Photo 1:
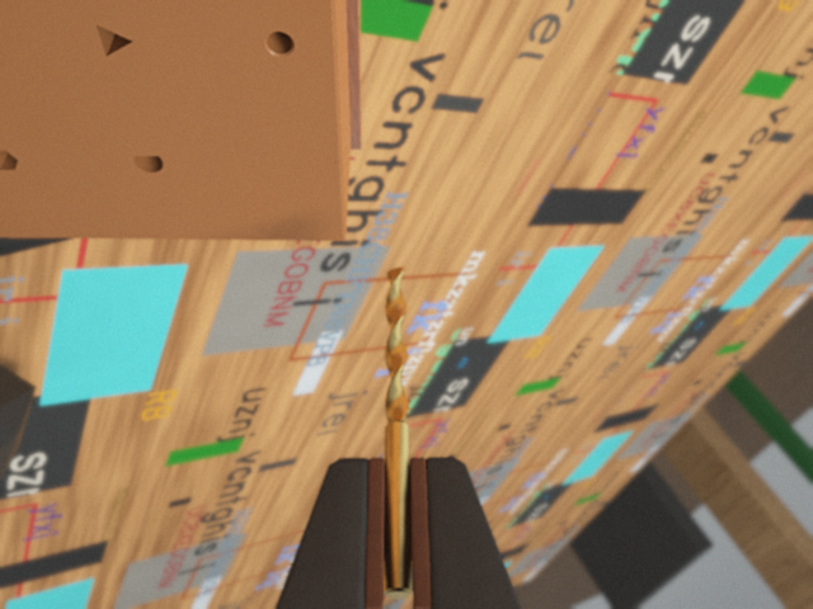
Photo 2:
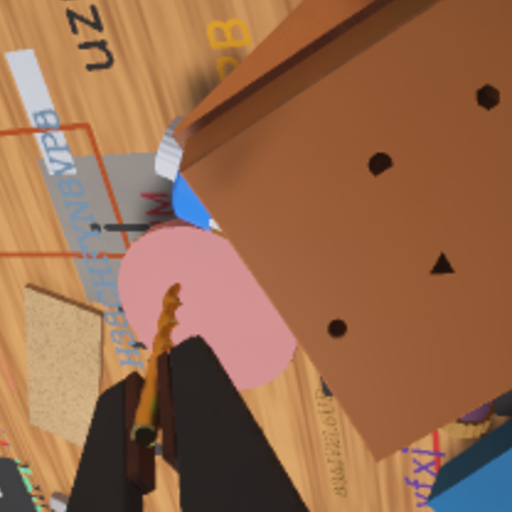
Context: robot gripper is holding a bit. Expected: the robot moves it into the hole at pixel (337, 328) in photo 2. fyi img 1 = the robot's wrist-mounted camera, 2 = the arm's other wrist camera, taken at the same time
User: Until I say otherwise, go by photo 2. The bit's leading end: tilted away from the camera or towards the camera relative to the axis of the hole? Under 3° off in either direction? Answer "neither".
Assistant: neither
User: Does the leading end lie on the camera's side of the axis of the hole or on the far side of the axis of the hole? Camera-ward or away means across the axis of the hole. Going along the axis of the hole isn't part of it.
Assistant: Camera's side
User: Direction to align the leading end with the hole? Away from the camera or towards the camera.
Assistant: Away
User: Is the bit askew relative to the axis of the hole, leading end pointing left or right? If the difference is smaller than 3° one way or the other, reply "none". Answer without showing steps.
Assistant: none
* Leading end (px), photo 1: x=396, y=271
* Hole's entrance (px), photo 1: x=279, y=44
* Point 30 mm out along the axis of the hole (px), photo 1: x=258, y=185
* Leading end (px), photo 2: x=175, y=291
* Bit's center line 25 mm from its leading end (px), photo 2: x=163, y=349
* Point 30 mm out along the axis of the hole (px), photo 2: x=351, y=398
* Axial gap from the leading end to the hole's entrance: 19 mm
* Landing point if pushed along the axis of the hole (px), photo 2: x=181, y=256
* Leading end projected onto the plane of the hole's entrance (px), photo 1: x=395, y=190
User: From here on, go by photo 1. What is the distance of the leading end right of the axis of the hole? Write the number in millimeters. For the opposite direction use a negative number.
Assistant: 20
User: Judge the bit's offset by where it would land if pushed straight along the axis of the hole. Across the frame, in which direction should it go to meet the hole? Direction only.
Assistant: left
